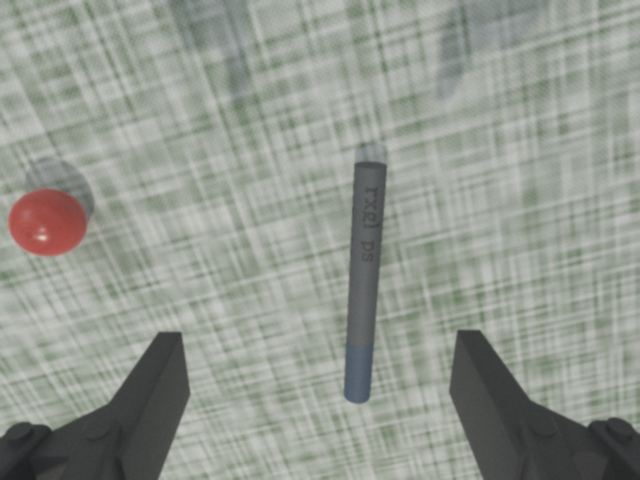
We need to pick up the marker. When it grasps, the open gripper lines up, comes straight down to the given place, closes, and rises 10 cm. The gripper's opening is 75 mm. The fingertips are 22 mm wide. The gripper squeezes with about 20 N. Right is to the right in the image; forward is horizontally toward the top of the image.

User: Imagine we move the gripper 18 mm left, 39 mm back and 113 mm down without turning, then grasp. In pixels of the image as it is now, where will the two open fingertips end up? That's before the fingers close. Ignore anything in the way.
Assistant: (217, 291) and (353, 290)

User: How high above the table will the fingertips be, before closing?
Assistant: 4 mm

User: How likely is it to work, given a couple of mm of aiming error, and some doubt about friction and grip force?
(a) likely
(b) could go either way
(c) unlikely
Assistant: c

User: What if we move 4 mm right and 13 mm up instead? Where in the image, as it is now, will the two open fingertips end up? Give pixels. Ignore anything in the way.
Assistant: (188, 398) and (483, 396)

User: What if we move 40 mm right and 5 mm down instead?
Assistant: (326, 352) and (582, 350)
